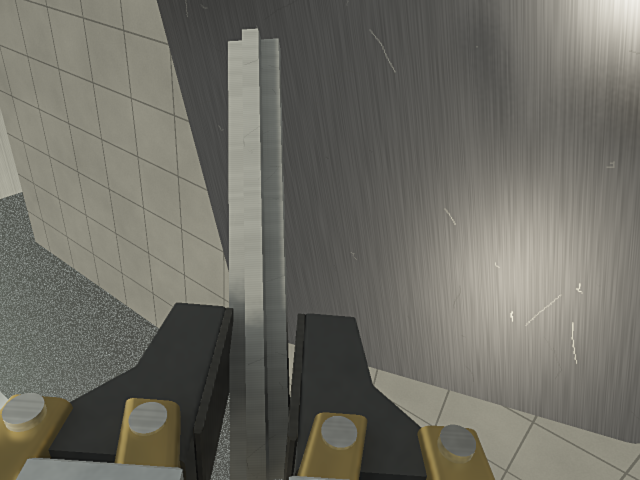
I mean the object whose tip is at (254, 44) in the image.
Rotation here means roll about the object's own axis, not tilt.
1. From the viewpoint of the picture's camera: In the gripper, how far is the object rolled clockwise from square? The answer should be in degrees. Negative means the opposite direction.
-5
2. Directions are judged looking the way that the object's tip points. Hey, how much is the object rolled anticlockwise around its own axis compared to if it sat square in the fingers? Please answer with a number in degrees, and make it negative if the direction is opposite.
5
